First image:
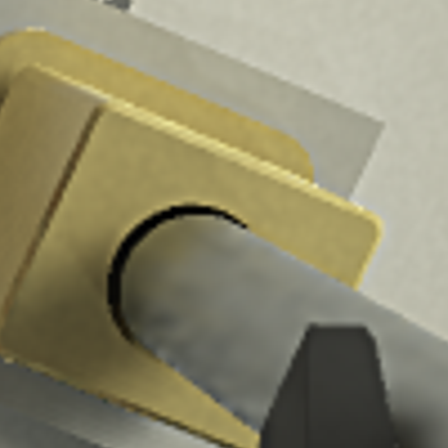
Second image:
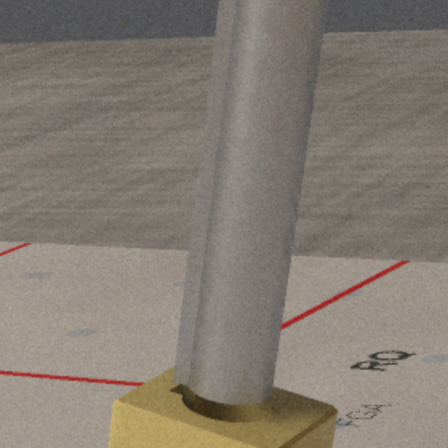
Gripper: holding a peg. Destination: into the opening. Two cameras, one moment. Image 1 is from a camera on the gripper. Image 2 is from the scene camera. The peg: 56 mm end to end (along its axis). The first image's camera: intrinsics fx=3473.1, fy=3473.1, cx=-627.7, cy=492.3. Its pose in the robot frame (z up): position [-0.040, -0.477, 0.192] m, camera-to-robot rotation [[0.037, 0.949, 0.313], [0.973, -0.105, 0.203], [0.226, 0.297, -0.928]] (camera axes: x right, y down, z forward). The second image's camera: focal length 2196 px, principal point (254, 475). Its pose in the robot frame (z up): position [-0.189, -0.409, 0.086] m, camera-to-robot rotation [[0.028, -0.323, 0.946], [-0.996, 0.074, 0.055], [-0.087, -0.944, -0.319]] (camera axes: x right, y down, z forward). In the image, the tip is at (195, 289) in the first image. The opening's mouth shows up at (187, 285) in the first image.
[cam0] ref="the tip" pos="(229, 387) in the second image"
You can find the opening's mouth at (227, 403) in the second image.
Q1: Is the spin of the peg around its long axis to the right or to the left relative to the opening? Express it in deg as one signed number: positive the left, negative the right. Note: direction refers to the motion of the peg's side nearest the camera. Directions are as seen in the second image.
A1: -22
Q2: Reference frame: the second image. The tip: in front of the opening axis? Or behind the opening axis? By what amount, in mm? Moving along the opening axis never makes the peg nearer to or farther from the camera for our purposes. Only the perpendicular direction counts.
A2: 0.0 mm
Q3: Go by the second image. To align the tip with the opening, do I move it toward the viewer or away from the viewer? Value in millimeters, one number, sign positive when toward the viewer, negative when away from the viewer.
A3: 0.0
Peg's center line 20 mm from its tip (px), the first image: (295, 355)
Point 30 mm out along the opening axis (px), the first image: (344, 388)
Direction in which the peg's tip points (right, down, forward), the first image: [-0.01, -0.21, 0.98]
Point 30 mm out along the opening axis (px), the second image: (269, 93)
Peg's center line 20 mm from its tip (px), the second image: (256, 184)
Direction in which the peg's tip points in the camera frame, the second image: [-0.13, 0.90, 0.42]
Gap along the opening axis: 1.6 mm
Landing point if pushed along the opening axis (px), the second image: (227, 403)
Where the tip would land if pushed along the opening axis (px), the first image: (188, 284)
